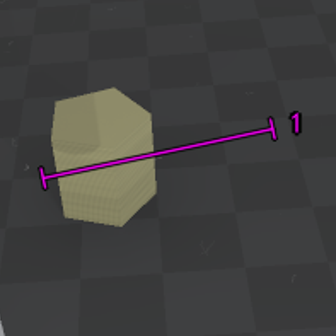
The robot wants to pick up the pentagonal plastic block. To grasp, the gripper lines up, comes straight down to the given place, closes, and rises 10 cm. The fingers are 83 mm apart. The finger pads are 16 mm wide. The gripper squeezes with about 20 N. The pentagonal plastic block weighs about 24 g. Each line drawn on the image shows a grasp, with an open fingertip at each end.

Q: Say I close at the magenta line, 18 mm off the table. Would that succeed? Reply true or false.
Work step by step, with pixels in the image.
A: Open fingertips: (43, 178) and (272, 129)
Way in: clear.
The fingers overlap it by 17 mm from their tips.
Width at the pads: 32 mm
Once gripped, the pads press on it head-on.
Weight: about 24 g
Center of mass: (101, 157), 5 mm horizontally from the middle of where it's gripped
The pads can hold that.
Answer: true
